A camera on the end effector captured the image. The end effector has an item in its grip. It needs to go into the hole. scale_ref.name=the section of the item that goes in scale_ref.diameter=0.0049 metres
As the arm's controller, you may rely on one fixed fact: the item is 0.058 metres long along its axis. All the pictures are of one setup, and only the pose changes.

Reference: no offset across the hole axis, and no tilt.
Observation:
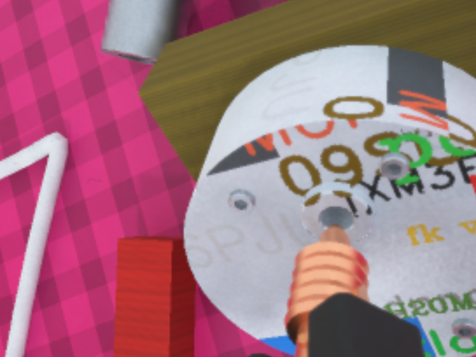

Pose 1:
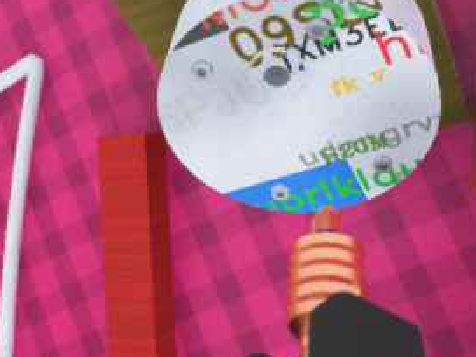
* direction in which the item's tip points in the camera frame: [0.08, -0.72, 0.69]
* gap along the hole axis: 42.4 mm

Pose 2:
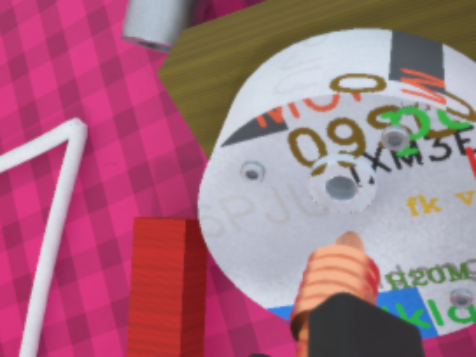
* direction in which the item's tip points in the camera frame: [0.28, -0.54, 0.80]
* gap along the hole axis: 11.4 mm

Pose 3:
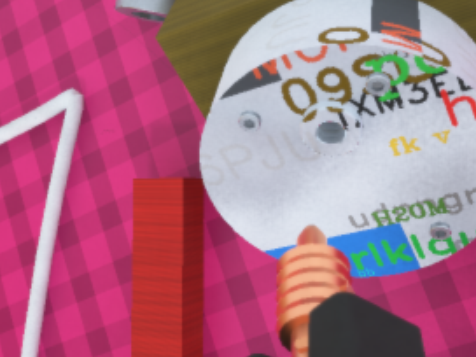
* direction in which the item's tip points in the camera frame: [0.03, -0.61, 0.79]
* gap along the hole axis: 27.1 mm

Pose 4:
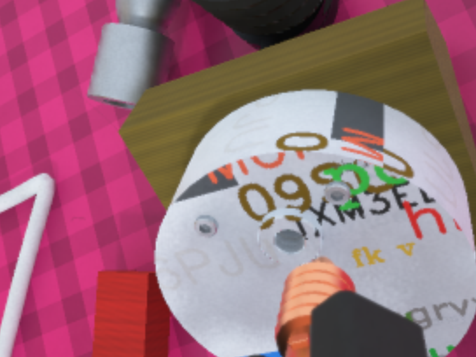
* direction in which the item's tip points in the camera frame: [0.16, -0.39, 0.91]
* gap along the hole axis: 9.6 mm

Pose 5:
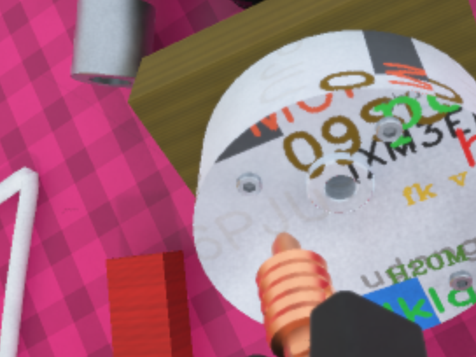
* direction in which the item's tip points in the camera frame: [-0.14, -0.58, 0.80]
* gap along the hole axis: 11.5 mm

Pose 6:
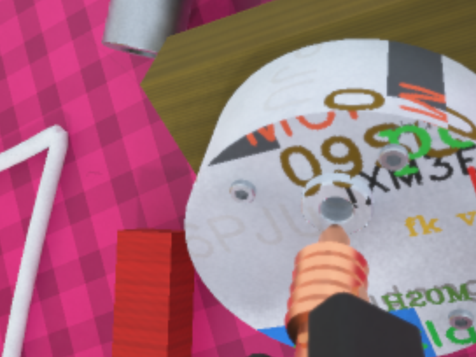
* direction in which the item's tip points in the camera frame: [0.17, -0.60, 0.79]
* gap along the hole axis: 4.4 mm

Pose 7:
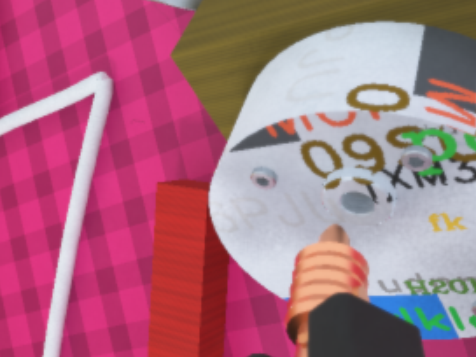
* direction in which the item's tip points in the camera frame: [0.17, -0.59, 0.79]
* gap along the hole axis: 4.6 mm
